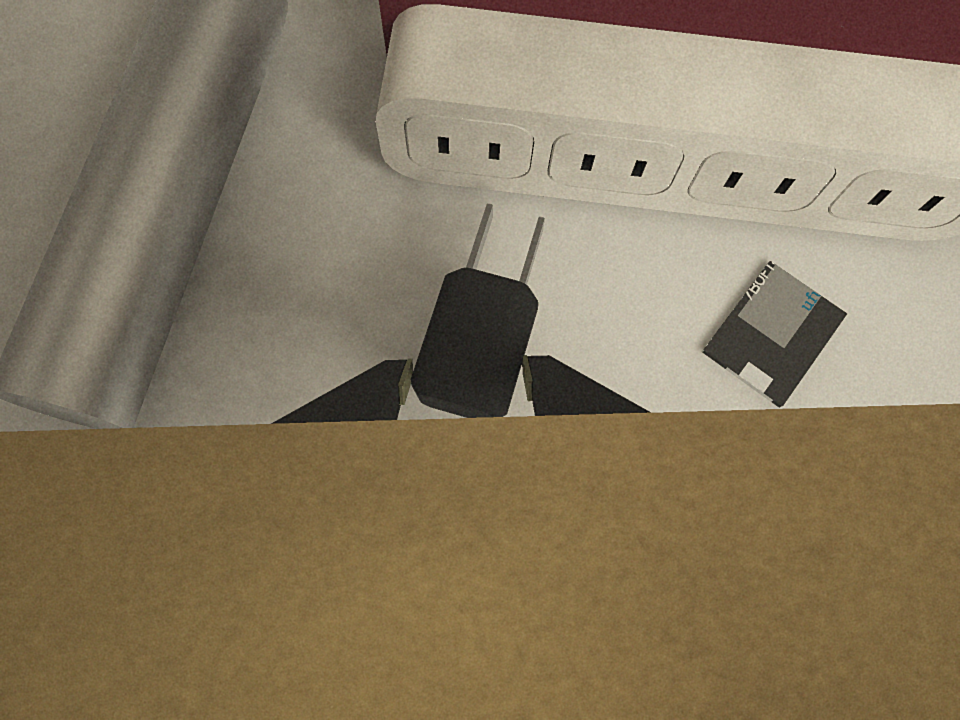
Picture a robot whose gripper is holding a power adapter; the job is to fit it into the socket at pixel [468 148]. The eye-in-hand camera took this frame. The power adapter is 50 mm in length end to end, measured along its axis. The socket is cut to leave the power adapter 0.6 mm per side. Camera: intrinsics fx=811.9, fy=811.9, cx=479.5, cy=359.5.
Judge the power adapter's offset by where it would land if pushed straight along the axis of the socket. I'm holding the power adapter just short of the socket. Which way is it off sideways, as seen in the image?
Right.
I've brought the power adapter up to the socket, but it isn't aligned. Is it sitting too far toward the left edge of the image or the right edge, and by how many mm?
The right edge, 14 mm
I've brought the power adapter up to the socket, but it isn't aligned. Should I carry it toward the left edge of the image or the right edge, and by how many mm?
The left edge, 14 mm
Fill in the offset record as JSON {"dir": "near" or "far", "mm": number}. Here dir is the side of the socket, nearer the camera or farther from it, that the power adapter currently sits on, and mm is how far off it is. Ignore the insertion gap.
{"dir": "near", "mm": 2}
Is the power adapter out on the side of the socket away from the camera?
No
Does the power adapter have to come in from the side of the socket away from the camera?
No
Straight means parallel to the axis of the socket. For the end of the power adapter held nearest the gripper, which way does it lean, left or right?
left
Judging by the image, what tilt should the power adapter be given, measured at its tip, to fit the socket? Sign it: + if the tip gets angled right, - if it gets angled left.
-9°
